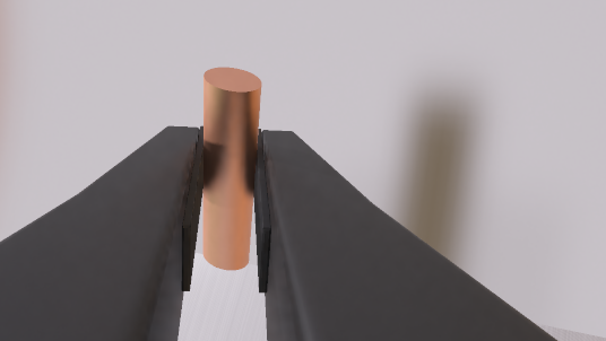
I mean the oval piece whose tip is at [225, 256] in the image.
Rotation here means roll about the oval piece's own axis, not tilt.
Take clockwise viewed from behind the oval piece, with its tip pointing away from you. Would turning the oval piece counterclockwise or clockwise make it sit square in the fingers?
counterclockwise
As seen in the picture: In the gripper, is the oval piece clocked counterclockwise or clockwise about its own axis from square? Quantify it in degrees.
clockwise, 25°
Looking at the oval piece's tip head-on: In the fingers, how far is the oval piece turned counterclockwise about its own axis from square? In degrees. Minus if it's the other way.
25
